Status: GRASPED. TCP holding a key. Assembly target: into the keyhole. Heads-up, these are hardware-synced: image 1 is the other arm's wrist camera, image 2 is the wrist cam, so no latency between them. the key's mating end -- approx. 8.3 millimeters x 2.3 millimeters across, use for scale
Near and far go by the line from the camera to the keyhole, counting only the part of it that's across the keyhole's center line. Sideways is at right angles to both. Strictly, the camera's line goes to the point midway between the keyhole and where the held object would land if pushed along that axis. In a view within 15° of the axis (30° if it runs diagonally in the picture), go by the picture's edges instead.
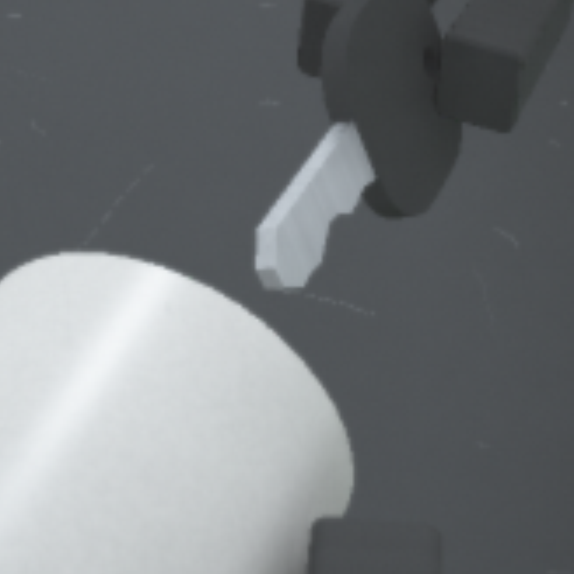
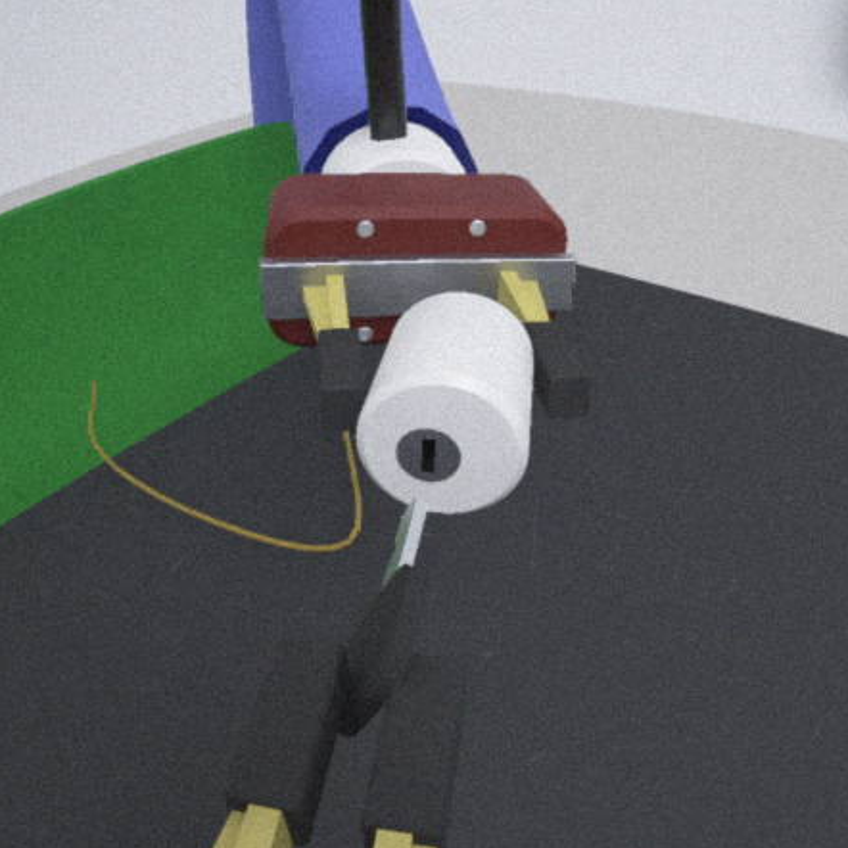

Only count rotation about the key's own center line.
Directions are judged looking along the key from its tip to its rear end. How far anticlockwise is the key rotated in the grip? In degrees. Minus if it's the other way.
27
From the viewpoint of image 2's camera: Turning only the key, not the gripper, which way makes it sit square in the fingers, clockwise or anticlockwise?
Anticlockwise
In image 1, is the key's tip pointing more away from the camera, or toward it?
Toward
